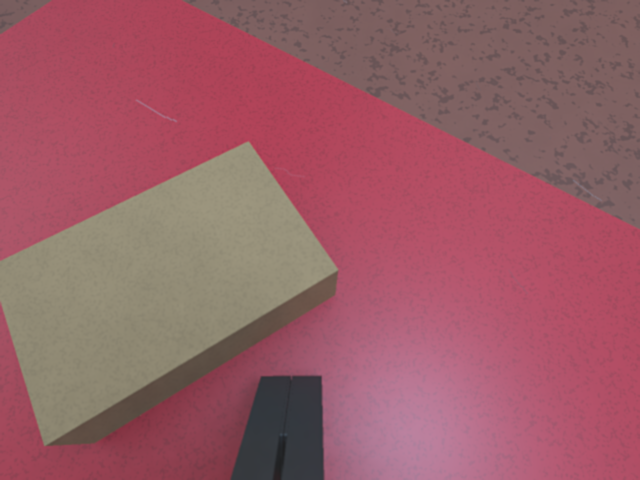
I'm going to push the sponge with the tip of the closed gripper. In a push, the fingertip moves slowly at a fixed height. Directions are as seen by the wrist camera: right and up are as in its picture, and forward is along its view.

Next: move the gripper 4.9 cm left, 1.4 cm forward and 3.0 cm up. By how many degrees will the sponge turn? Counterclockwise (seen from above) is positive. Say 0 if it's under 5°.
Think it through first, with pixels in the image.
The push goes from [291, 394] to [172, 306].
In the image, it goes mostly left.
The center of mass is at [176, 281]. Projected to the push's height, it's at [183, 288].
The push's line passes below the center of mass.
Pushing left, below the center of mass, turns it clockwise.
Answer: -23

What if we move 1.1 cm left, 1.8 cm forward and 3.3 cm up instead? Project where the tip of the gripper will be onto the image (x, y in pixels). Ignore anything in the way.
[268, 296]
